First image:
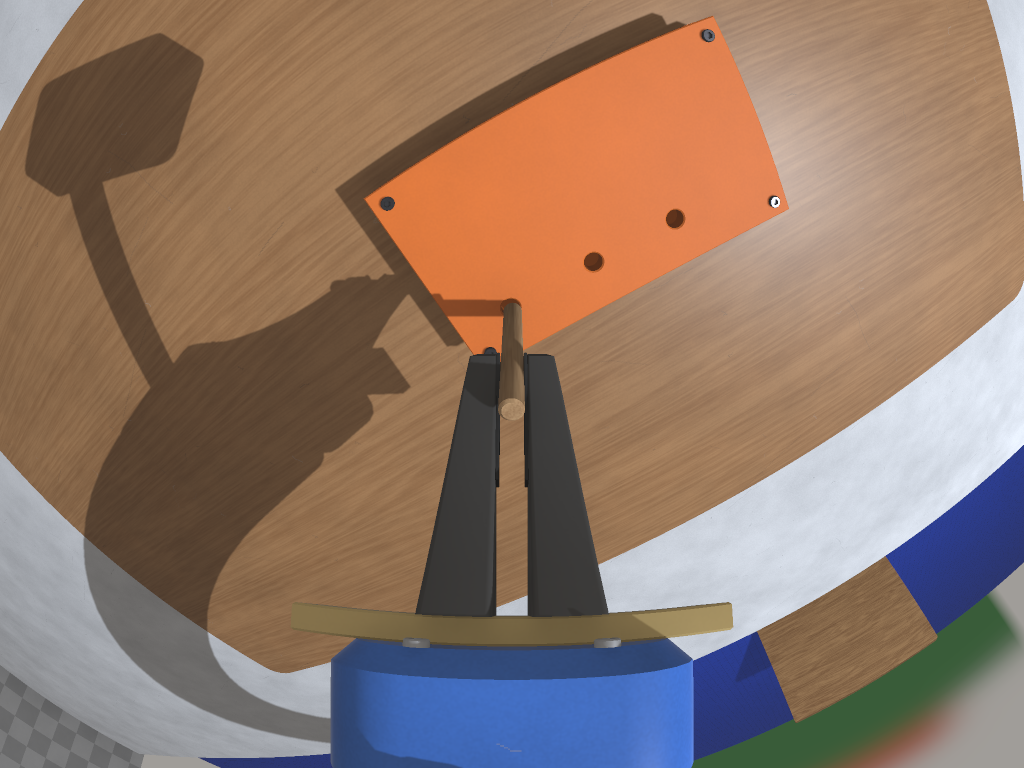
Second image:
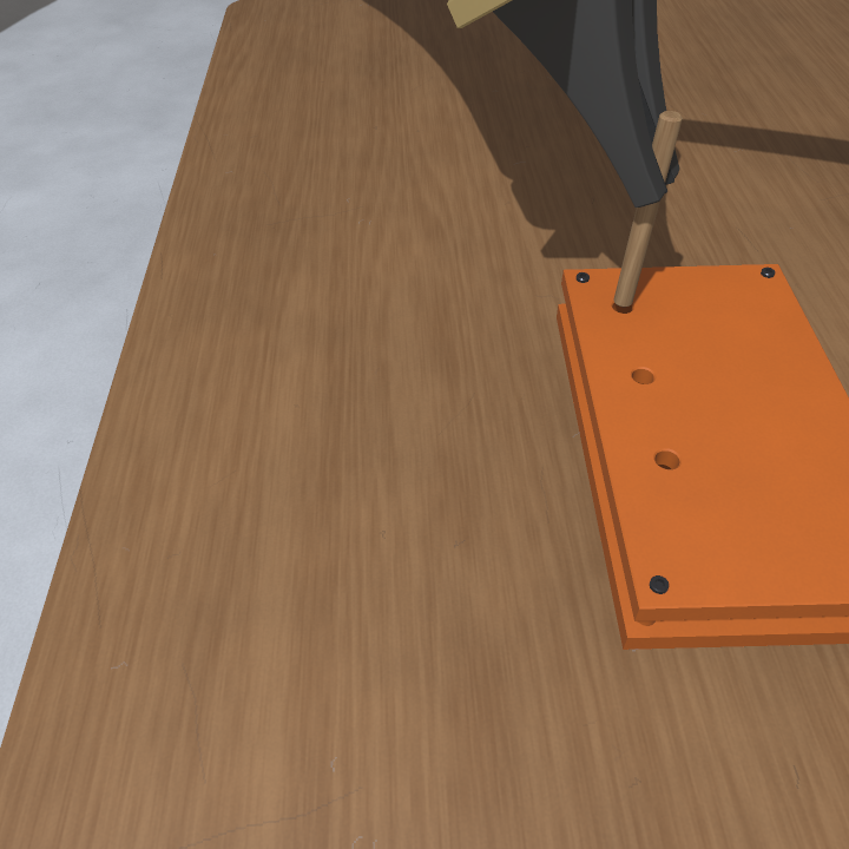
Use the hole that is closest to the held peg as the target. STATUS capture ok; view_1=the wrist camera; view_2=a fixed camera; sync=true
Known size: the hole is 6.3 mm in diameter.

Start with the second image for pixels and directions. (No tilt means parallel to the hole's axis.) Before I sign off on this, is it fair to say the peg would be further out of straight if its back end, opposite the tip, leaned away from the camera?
Yes
